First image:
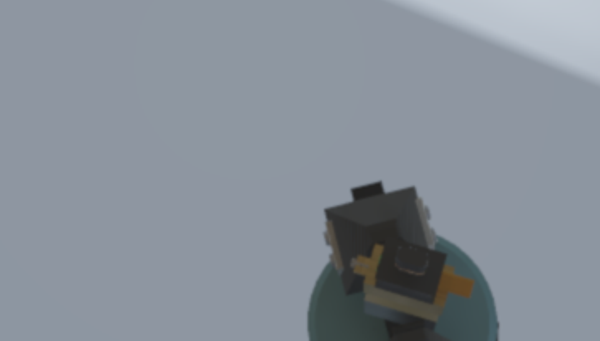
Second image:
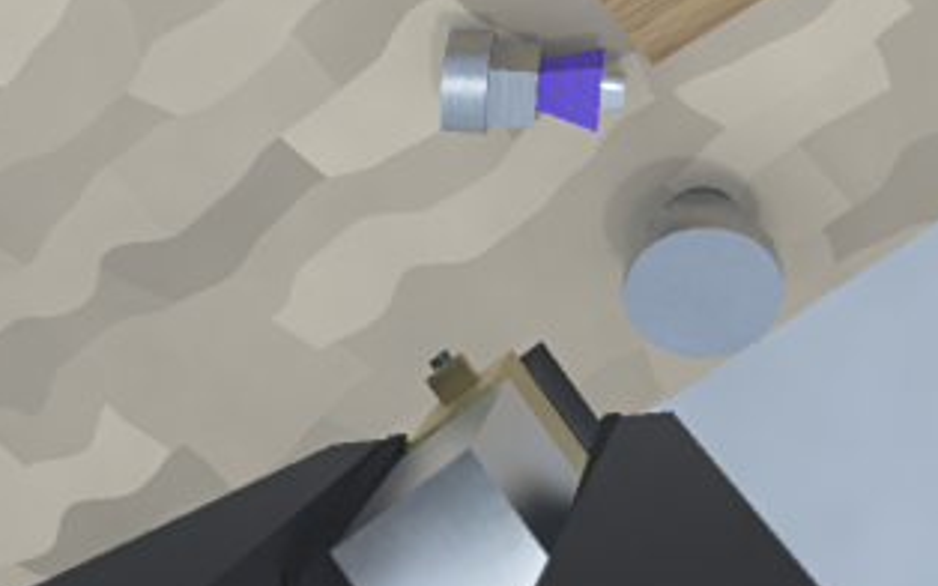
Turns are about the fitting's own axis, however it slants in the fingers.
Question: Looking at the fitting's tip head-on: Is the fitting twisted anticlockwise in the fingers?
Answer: No
